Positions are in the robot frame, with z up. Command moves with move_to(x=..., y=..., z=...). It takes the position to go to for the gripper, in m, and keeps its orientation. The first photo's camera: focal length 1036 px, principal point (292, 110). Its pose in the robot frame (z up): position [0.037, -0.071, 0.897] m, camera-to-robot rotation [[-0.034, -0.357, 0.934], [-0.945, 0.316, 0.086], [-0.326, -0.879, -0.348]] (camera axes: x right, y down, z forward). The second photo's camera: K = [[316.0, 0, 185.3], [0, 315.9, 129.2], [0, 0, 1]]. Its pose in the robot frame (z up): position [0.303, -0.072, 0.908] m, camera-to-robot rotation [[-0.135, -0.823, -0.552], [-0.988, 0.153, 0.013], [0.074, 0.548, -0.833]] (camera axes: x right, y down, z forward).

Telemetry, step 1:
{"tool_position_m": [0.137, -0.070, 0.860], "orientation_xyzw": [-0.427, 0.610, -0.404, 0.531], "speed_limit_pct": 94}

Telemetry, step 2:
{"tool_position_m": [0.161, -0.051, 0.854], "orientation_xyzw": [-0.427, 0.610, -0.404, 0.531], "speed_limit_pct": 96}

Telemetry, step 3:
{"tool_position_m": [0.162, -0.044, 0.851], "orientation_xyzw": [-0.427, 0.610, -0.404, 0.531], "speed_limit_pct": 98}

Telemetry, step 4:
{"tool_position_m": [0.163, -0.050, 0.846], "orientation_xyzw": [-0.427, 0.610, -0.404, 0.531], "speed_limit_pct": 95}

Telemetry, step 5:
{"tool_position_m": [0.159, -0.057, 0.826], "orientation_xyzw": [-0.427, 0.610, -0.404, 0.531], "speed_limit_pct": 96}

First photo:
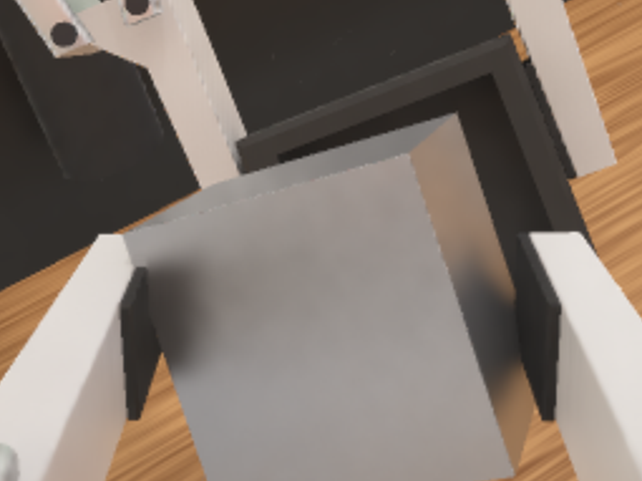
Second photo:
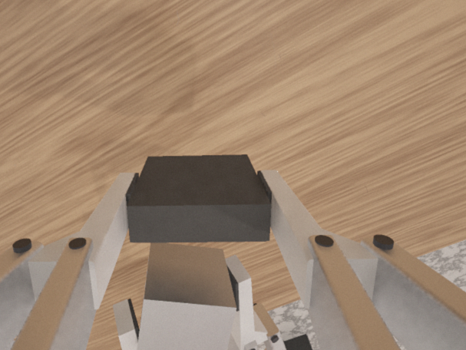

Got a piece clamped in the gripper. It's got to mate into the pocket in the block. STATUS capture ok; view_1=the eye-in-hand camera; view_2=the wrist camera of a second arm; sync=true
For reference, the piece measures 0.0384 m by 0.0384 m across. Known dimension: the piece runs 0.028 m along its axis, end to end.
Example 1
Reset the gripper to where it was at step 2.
move_to(x=0.161, y=-0.051, z=0.854)
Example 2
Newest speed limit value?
96%
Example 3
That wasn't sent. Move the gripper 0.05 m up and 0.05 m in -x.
move_to(x=0.109, y=-0.057, z=0.876)
